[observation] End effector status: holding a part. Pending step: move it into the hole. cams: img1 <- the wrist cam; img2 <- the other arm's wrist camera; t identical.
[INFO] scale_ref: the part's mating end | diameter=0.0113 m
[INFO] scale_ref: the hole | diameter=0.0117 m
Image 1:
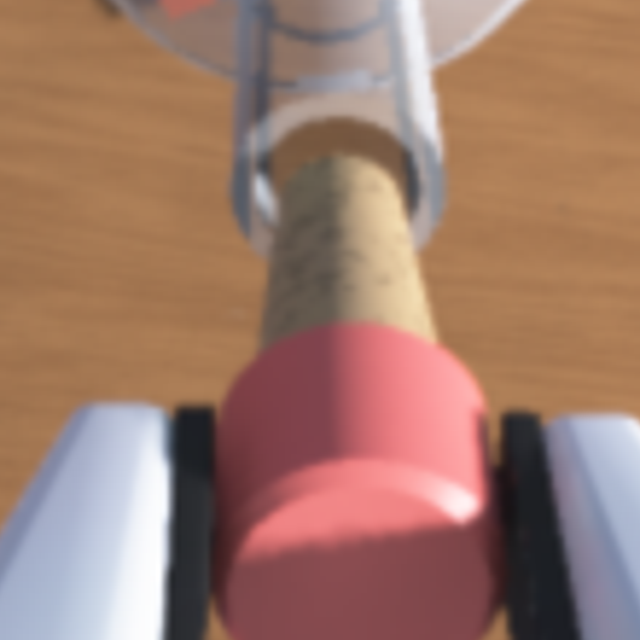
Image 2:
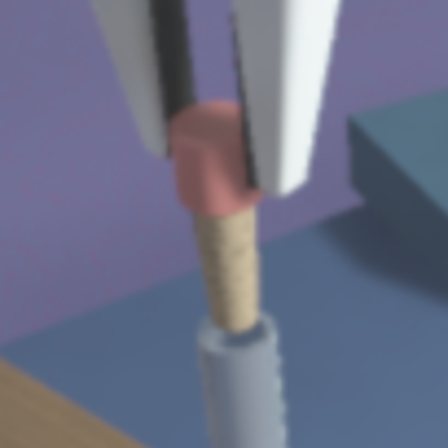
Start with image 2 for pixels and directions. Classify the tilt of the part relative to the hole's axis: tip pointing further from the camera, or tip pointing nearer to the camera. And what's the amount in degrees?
0°
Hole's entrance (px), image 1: (338, 190)
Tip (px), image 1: (339, 211)
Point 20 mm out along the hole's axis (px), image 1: (346, 341)
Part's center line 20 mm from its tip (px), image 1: (347, 365)
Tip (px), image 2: (234, 318)
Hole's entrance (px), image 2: (236, 330)
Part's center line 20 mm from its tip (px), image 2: (224, 229)
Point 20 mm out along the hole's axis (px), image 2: (226, 243)
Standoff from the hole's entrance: 3.0 mm
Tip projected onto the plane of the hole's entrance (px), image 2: (235, 330)
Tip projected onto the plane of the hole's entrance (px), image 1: (338, 190)
